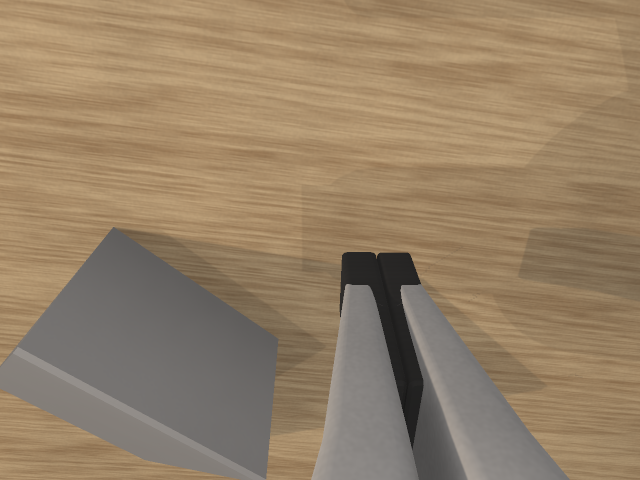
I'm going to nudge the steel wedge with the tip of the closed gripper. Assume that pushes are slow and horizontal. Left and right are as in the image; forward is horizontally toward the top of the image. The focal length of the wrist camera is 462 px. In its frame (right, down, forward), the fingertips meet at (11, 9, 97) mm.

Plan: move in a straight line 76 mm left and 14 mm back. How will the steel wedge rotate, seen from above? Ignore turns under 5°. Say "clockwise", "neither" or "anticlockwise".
anticlockwise

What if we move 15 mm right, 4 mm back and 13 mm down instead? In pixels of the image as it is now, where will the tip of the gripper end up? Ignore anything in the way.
(429, 263)

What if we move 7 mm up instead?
(378, 303)

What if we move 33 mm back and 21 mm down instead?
(358, 337)

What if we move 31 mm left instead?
(227, 284)

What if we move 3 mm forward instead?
(374, 271)

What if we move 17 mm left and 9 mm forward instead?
(291, 247)
